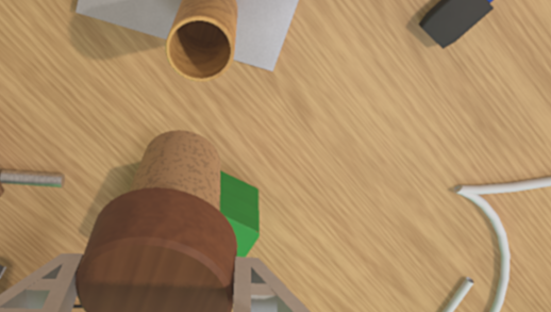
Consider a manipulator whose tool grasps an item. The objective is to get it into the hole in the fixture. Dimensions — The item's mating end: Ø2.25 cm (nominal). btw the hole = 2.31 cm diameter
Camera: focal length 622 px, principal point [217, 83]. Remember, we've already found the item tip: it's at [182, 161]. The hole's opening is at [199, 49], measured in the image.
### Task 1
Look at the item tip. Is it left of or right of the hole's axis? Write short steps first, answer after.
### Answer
Leading end at [182, 161], hole at [199, 49]
Gap along the axis ≈ 79.2 mm
Pushed straight in, it lands at [204, 53]
Its miss has a component of 5.5 px right
Scale that way ≈ 2.69 px/mm
Offset = 5.5 / 2.69 = 2.0 mm
Answer: right
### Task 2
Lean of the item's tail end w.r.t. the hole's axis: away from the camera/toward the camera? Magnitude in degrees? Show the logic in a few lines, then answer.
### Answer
Leading end at [182, 161]
30 mm back along its center line: [163, 248]
If it were straight, that would be at [167, 234]
The difference has a component of 15.7 px away from the camera
At about 3.83 px/mm, that's 15.7 / 3.83 = 4.1 mm
Its tail end leans asin(4.1 / 30) = 8° that way, so its leading end points toward the camera
Answer: away, 8 degrees
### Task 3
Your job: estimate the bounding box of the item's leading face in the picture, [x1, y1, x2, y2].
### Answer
[144, 130, 220, 191]
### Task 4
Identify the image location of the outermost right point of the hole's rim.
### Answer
[230, 56]
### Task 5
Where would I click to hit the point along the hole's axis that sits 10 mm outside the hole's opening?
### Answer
[197, 59]
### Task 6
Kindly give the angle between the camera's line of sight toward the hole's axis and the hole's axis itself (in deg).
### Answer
21 degrees
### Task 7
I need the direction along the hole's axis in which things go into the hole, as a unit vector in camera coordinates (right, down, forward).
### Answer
[0.05, -0.39, 0.92]
